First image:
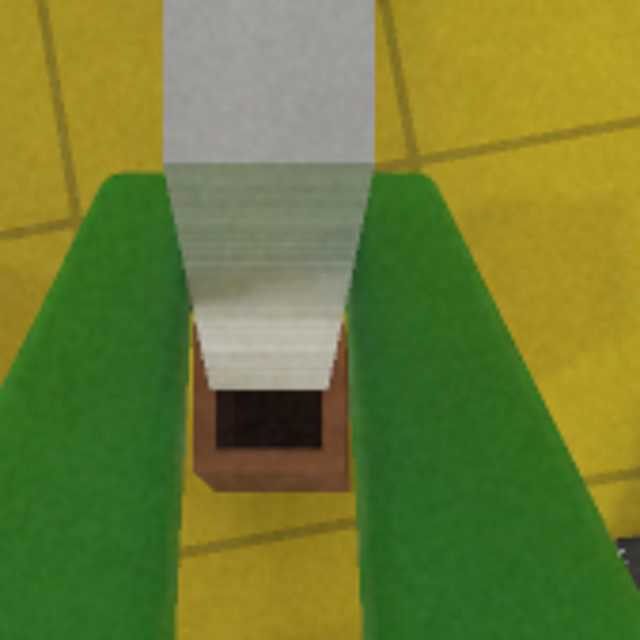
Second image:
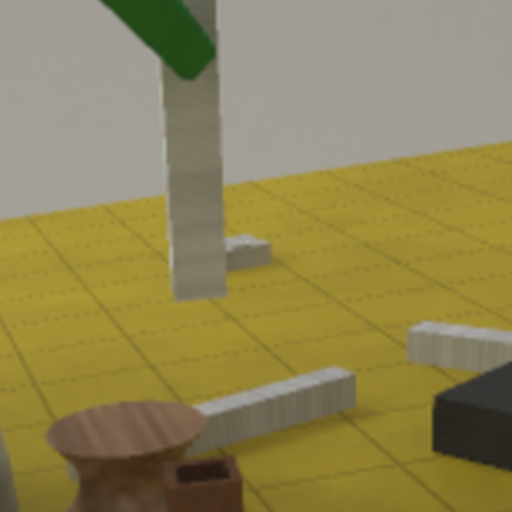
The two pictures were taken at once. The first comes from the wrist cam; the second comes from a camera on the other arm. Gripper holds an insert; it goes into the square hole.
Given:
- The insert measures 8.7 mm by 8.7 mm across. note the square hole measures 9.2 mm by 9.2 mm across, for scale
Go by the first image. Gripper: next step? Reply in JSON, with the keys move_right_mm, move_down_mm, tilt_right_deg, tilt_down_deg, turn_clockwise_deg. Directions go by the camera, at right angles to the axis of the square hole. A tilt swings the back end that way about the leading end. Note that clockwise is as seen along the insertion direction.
{"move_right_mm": -1.7, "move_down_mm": 1.3, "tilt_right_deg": -3, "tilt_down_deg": 0, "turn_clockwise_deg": 0}
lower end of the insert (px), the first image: (268, 330)
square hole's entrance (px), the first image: (268, 396)
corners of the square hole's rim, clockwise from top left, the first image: (216, 344), (321, 343), (321, 448), (216, 449)
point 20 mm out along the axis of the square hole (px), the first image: (255, 369)
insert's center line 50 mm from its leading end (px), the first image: (268, 196)
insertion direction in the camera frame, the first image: [0.05, 0.16, 0.99]
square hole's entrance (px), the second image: (202, 471)
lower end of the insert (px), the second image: (198, 291)
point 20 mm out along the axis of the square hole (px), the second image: (195, 363)
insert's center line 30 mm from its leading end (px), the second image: (189, 102)
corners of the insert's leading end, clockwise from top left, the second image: (171, 287), (221, 281), (227, 296), (175, 302)
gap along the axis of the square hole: 32.8 mm
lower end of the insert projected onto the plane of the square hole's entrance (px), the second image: (210, 474)
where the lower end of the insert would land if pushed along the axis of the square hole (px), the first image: (288, 381)
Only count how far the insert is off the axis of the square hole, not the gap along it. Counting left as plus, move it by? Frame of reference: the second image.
1.4 mm
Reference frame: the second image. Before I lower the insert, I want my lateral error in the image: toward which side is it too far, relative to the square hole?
The right.
